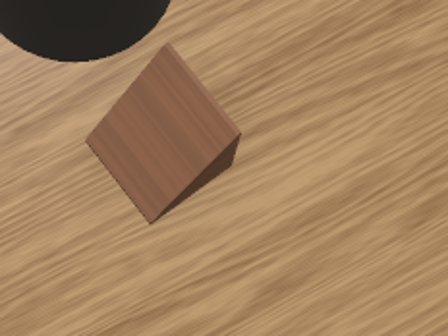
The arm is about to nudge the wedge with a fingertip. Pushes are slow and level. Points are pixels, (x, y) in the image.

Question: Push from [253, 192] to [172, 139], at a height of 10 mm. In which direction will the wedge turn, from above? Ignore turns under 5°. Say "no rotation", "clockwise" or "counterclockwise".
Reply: no rotation

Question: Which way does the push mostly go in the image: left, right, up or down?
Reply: left
